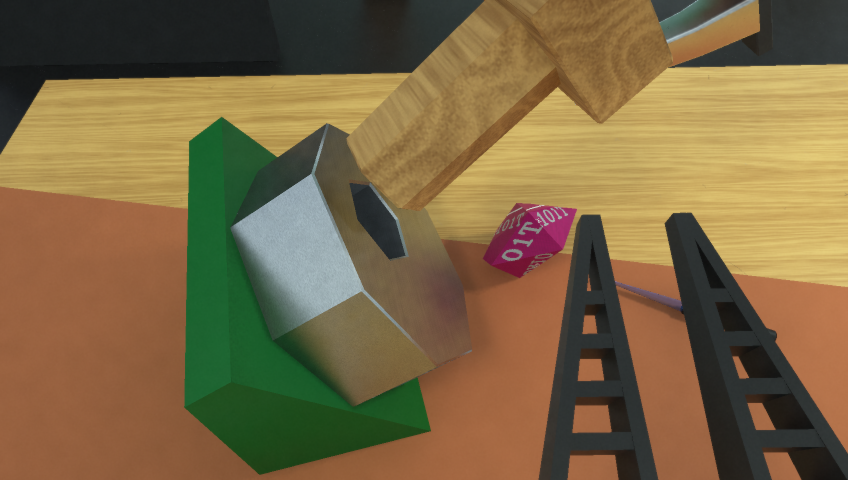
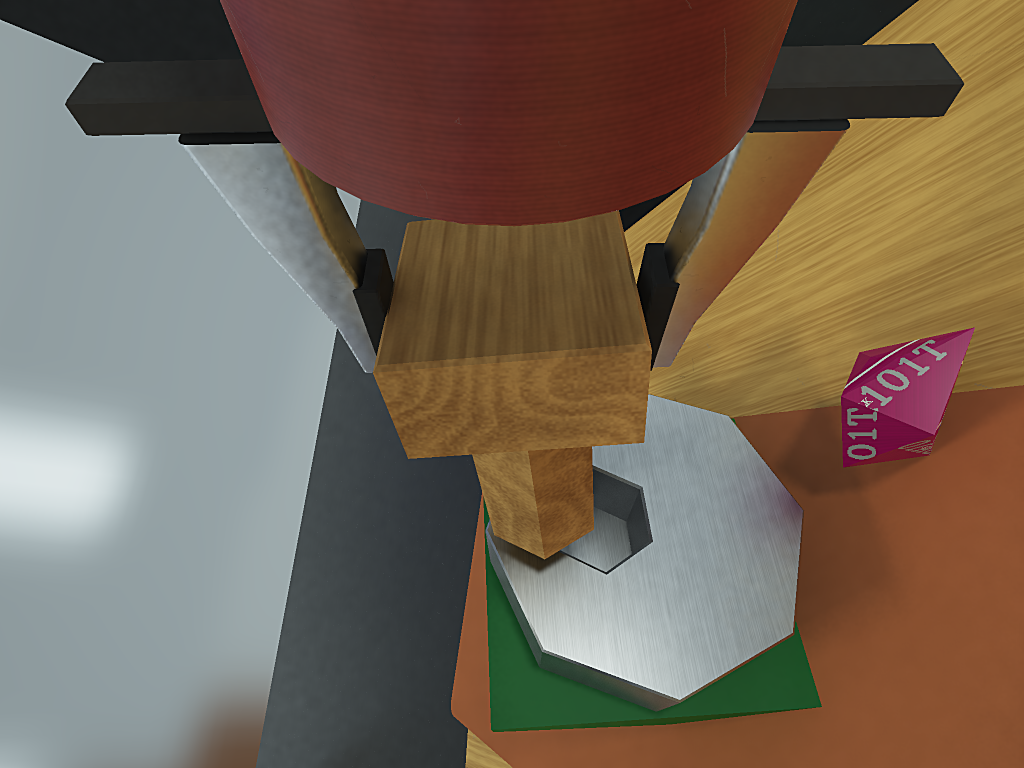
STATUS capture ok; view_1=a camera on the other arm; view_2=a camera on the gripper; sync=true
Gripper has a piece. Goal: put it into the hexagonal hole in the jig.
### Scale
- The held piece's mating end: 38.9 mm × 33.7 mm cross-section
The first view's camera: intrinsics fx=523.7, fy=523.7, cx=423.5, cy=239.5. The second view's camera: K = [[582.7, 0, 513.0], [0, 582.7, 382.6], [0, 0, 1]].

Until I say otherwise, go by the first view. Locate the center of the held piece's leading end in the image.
(381, 177)
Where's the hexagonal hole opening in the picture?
(379, 219)
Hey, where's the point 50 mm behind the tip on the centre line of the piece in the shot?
(482, 82)
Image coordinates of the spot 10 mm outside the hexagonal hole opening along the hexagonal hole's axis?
(399, 207)
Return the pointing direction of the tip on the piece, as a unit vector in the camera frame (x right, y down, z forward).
[-0.73, 0.64, 0.25]
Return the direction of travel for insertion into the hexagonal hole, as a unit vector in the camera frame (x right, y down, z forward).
[-0.83, 0.47, 0.30]
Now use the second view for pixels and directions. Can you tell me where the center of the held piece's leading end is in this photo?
(543, 508)
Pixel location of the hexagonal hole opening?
(598, 516)
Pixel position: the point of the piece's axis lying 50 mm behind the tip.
(530, 417)
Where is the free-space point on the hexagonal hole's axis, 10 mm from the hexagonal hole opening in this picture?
(601, 506)
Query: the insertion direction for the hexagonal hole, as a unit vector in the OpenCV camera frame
[0.02, 0.54, 0.84]
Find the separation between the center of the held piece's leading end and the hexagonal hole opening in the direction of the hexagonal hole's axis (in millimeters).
15.7 mm
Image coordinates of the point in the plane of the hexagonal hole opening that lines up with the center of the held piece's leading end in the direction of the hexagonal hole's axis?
(541, 524)
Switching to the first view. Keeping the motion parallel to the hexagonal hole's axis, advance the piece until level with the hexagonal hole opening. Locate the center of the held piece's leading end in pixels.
(349, 198)
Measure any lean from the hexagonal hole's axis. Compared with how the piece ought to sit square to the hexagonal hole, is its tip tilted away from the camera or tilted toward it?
Toward it
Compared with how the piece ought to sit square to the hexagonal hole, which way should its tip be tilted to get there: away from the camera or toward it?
Away from the camera
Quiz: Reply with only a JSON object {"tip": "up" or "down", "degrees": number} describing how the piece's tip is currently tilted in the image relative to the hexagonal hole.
{"tip": "down", "degrees": 11}
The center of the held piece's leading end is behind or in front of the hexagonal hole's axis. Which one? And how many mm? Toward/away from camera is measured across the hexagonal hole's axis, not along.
in front, 16.6 mm
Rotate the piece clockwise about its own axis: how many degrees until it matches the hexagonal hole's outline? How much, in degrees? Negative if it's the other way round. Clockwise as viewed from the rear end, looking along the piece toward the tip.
-3
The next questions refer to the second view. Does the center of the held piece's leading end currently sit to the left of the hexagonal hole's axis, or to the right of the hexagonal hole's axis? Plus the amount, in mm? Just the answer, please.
left, 20.0 mm
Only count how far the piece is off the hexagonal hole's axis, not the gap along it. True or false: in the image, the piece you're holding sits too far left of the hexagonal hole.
True
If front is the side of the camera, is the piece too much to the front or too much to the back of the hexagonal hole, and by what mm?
Too much to the front, 7.6 mm.
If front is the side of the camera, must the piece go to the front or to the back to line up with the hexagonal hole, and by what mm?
To the back, 7.6 mm.
